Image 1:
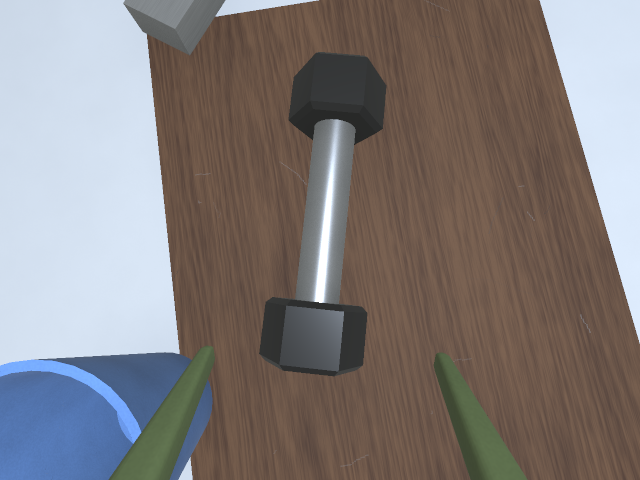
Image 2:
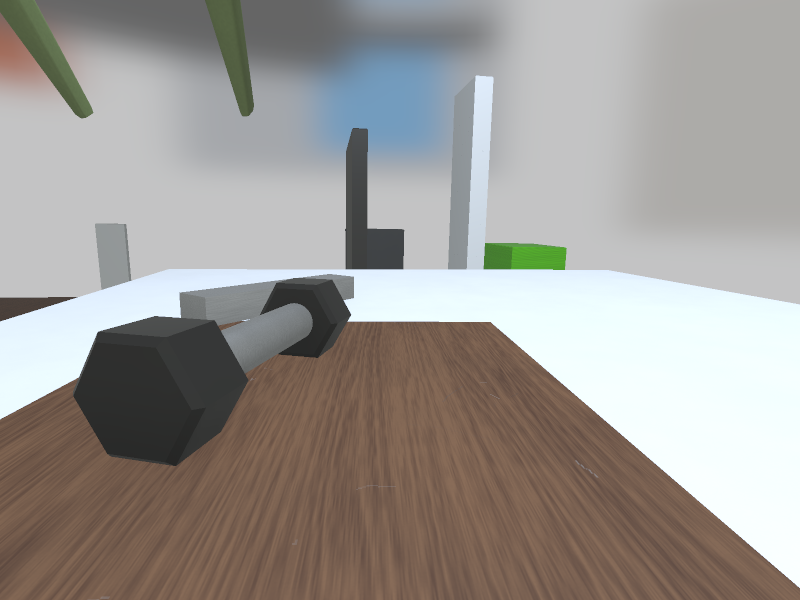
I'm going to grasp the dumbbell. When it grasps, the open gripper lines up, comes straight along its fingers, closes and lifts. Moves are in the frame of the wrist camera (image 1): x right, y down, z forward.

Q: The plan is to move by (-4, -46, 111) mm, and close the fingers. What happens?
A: It's held firmly, and lifts cleanly.
